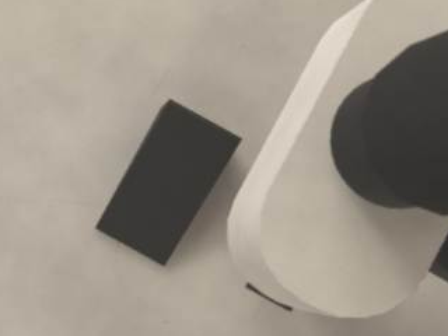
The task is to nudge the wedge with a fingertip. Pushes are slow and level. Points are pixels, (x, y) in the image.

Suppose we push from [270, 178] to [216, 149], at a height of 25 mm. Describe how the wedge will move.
It slides, and turns counterclockwise by about 15° (seen from above).
